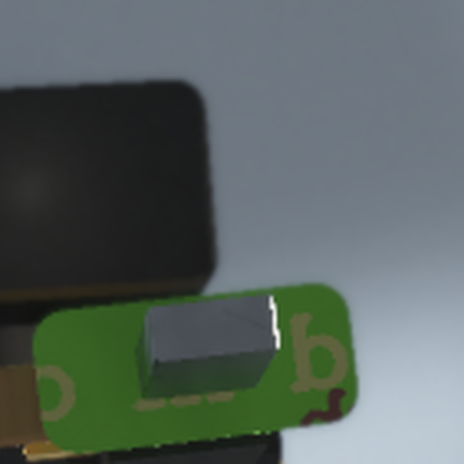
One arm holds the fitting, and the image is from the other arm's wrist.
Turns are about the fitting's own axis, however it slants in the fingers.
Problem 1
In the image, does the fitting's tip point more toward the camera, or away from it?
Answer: toward
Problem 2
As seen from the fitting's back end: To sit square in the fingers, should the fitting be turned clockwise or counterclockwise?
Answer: counterclockwise
